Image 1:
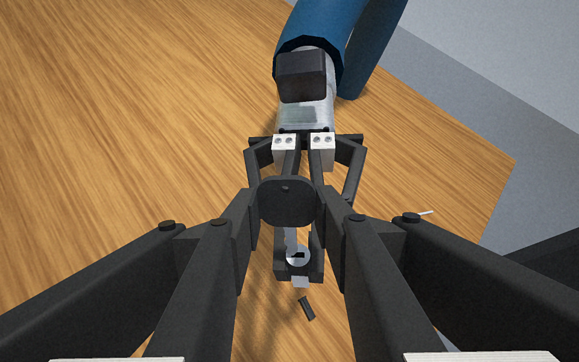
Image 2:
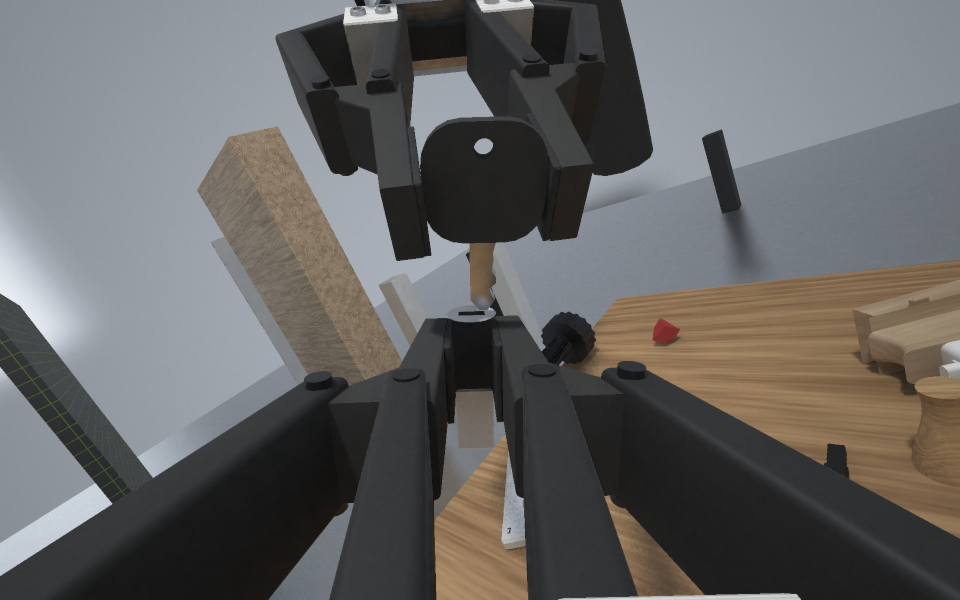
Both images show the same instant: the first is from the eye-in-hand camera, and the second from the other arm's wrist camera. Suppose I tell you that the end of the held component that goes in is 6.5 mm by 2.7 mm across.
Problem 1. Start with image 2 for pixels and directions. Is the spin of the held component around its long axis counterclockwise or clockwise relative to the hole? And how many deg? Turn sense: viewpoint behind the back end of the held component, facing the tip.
0 deg

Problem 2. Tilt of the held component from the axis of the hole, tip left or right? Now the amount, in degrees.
Left, 1 deg

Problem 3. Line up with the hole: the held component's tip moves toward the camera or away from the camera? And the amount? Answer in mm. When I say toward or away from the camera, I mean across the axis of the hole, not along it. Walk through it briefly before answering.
Image 2: tip at (483, 306), hole at (471, 313)
Image 1: tip at (291, 253), hole at (298, 254)
Let g be the gap along the axis, d the offset away from image 2's camera, and s the offset to the right in image 2
s ≈ 3.1 mm
In image 2 it looks 1.6 mm out along the axis: 0.94 g + 0.35 d - 0.01 s = 1.6
In image 1 it looks 1.0 mm out along the axis: 0.43 g - 0.89 d + 0.17 s = 1.0
Solving: g = 1.6 mm, d = 0.3 mm
So: Toward, 0.3 mm

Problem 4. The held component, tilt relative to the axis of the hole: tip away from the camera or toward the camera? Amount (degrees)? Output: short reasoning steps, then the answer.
If it were straight, the held component would be seen about 71° from end-on
It's seen about 54° from end-on
Its back end leans 71 - 54 = 17° toward the camera, so its tip points away from the camera
So: Away, 17 deg

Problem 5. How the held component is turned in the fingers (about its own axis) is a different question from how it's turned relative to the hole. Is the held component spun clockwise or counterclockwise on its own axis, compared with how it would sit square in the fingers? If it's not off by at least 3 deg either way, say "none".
Clockwise

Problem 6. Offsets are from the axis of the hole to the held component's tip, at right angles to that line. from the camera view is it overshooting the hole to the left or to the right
to the right

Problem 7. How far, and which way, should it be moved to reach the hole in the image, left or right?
3.1 mm left
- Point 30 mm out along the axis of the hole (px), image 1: (293, 223)
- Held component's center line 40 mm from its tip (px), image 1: (285, 187)
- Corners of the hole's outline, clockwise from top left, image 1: (291, 251), (304, 252), (304, 257), (291, 257)
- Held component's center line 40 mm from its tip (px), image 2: (483, 145)
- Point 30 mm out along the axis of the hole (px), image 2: (467, 193)
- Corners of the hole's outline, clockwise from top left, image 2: (458, 312), (484, 311), (484, 315), (458, 315)
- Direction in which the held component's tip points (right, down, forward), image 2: [0.03, 0.82, 0.57]
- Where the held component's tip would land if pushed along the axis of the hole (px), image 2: (483, 312)
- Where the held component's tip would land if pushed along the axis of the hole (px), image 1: (291, 254)
